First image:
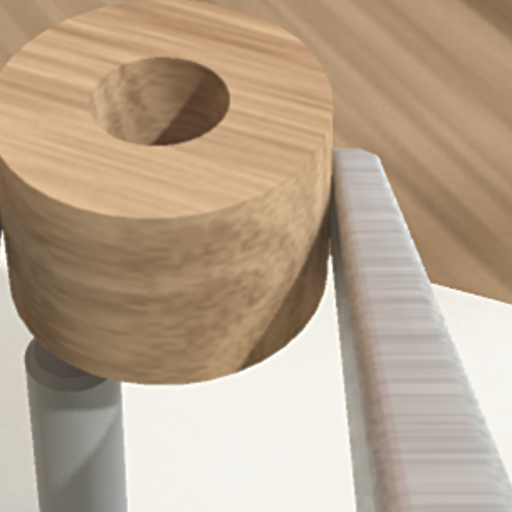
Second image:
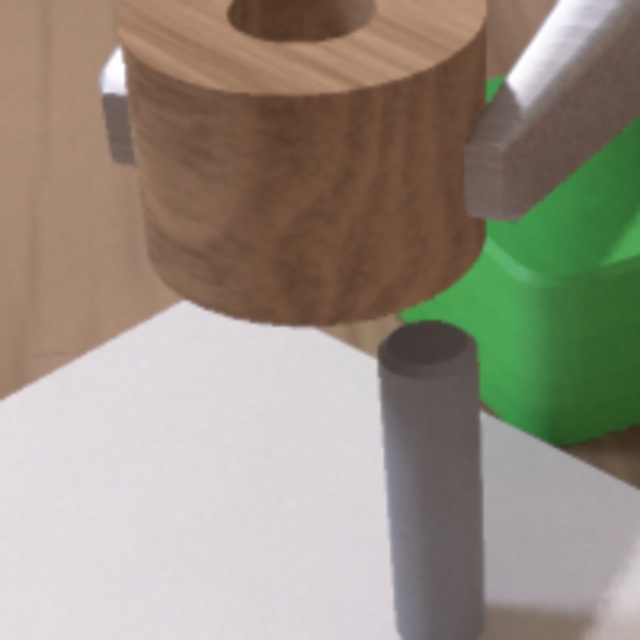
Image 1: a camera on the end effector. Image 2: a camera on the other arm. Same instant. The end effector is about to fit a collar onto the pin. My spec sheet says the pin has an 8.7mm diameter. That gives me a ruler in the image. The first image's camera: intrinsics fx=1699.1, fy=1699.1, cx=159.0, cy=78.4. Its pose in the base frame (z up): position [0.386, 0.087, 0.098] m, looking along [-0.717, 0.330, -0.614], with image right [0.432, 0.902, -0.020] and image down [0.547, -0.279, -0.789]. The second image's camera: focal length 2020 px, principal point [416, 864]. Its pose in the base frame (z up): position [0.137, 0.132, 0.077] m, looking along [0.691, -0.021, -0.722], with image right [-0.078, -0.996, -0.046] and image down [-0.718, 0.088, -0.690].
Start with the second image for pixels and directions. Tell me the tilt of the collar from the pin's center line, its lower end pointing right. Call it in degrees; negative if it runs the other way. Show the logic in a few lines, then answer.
Lower end at [316, 237]
10 mm back along its center line: [309, 121]
If it were straight, that would be at [306, 121]
The difference has a component of 2.8 px right
At about 12.78 px/mm, that's 2.8 / 12.78 = 0.2 mm
Its back end leans asin(0.2 / 10) = 1° that way, so its lower end points left
So: -1
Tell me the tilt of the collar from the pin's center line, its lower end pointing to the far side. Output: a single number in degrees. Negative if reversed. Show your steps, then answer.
If it were straight, the collar would be seen about 61° from end-on
It's seen about 61° from end-on
Its back end leans 61 - 61 = 0°
So: 0
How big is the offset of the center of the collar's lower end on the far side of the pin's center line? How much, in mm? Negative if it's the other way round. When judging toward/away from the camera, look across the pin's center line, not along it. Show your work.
The second image: lower end at [316, 237], pin at [427, 341]
The first image: lower end at [168, 267], pin at [71, 349]
Let g be the gap along the axis, d the offset away from the second image's camera, and s the offset to the right in the second image
s ≈ -8.6 mm
In the second image it looks 8.7 mm out along the axis: 0.85 g + 0.53 d + 0.02 s = 8.7
In the first image it looks 6.4 mm out along the axis: 0.69 g - 0.69 d - 0.23 s = 6.4
Solving: g = 8.9 mm, d = 2.5 mm
So: 2.5
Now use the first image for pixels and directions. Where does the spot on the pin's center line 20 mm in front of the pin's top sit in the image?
[59, 181]
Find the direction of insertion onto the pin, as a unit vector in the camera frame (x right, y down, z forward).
[0.02, 0.79, 0.61]
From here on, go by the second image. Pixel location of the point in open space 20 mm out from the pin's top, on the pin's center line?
[416, 114]
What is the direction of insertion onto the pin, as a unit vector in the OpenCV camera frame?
[0.05, 0.69, 0.72]
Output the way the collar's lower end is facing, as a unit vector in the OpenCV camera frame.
[0.02, 0.69, 0.72]
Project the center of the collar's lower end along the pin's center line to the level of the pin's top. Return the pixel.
[325, 333]
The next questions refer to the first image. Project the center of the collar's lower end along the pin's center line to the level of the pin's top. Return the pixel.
[169, 337]
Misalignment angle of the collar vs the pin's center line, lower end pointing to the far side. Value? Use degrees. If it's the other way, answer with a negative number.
0
